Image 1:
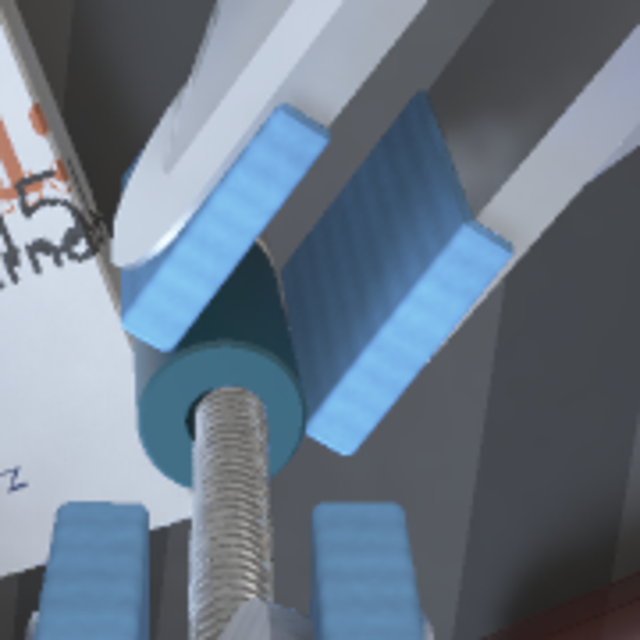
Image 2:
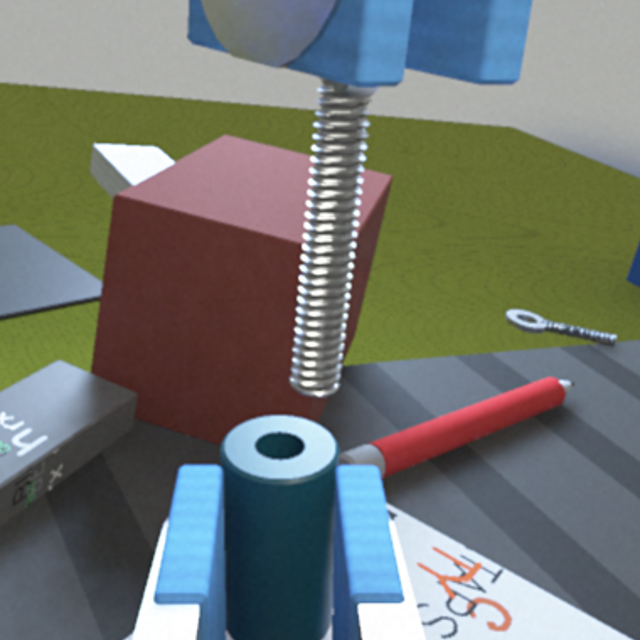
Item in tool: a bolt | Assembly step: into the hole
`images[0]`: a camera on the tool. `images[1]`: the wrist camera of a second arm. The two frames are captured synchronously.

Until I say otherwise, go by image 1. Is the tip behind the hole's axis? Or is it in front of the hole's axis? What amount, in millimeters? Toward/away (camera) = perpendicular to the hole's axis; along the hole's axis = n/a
5.7 mm in front
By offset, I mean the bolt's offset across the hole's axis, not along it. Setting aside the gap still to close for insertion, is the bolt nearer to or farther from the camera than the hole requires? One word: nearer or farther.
nearer
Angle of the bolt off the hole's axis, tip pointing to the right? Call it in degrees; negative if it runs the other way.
4
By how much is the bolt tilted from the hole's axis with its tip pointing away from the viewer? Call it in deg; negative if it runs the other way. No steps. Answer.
1
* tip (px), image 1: (231, 416)
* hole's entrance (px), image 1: (222, 420)
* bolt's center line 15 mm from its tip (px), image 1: (231, 533)
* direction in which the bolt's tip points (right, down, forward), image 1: [0.00, -0.27, 0.96]
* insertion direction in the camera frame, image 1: [-0.08, -0.28, 0.96]
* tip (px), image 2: (314, 386)
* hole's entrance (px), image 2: (280, 445)
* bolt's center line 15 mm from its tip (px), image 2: (329, 243)
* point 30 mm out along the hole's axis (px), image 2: (284, 180)
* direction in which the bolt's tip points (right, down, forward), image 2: [-0.08, 0.95, 0.31]
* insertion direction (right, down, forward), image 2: [-0.01, 0.94, 0.35]
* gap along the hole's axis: 10.0 mm
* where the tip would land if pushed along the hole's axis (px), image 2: (311, 471)
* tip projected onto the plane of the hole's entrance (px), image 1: (221, 350)
